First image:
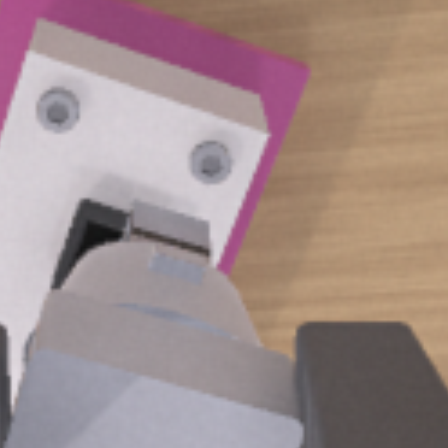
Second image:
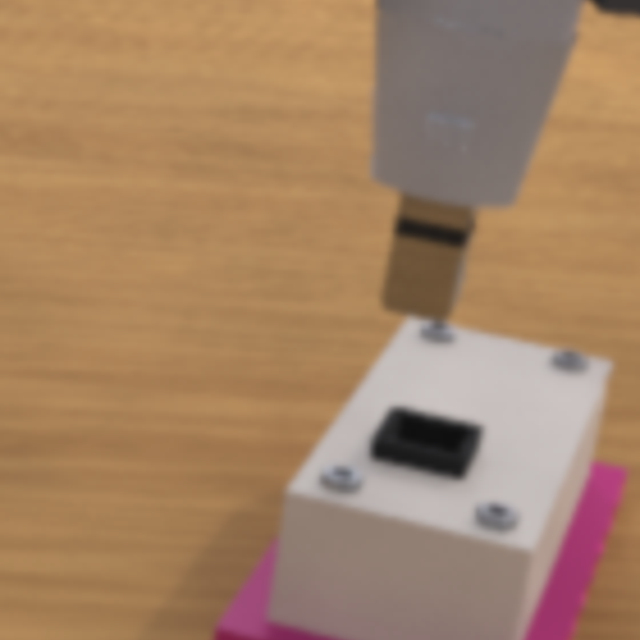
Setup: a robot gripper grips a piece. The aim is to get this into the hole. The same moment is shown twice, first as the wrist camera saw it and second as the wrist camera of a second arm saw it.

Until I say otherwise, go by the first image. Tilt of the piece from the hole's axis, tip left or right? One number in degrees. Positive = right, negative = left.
1.3

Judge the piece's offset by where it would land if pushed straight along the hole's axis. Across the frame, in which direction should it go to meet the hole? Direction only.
left

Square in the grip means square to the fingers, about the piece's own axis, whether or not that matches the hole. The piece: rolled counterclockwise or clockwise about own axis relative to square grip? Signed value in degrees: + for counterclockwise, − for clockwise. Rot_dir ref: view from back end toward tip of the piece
-16.9

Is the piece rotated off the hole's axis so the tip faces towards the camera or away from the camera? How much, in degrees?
Away, 0.4 degrees

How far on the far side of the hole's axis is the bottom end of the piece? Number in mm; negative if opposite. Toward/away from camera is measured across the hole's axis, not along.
-11

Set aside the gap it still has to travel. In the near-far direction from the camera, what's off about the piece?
It's too near the camera.
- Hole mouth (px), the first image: (111, 265)
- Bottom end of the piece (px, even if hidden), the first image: (160, 242)
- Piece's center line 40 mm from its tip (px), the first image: (152, 404)
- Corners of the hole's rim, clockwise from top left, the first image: (88, 221), (158, 244), (134, 308), (65, 286)
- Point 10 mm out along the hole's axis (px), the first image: (109, 296)
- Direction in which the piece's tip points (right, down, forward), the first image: [0.02, -0.43, 0.90]
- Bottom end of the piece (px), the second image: (418, 307)
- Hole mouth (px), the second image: (428, 432)
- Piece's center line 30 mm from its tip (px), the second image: (467, 65)
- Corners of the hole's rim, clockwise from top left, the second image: (402, 412), (469, 427), (455, 452), (386, 436)
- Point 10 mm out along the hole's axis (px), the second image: (441, 360)
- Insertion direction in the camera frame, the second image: [-0.09, 0.91, 0.40]
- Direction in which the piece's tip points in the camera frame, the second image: [-0.11, 0.91, 0.41]
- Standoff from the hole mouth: 21 mm
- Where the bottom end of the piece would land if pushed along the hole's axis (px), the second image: (392, 462)
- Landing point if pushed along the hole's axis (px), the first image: (159, 182)

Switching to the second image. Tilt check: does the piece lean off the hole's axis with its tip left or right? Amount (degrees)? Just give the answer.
Left, 1.3 degrees

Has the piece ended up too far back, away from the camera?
No

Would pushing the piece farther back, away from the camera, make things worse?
No
